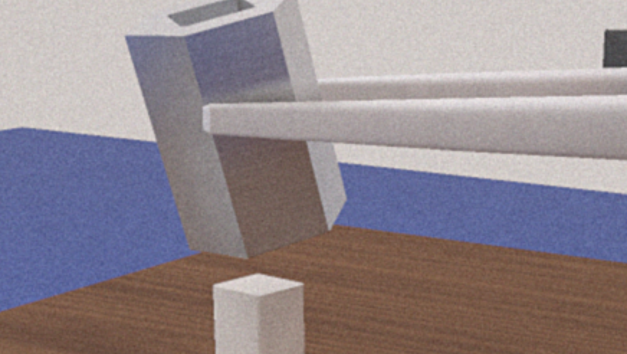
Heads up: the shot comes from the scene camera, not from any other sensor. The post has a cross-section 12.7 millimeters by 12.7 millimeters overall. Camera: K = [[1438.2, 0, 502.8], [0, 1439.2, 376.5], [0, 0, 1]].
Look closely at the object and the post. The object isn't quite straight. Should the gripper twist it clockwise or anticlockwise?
anticlockwise

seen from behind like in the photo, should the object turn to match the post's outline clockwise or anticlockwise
anticlockwise

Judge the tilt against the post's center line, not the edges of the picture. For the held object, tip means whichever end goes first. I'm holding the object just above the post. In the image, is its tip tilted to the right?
Yes

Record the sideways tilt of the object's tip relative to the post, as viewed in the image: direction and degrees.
Right, 13°

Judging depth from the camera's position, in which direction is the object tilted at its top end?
Toward the camera's position

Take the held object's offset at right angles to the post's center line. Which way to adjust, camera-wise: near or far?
Far.
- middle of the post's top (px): [258, 284]
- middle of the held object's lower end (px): [269, 225]
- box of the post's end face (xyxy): [211, 273, 305, 296]
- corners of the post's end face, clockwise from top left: [211, 285], [257, 273], [305, 283], [259, 296]
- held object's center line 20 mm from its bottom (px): [241, 121]
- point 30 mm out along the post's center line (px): [254, 129]
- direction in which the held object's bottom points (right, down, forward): [0.18, 0.87, 0.46]
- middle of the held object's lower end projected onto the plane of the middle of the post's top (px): [271, 301]
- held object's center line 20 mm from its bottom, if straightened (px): [267, 114]
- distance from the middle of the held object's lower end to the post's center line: 13.2 mm
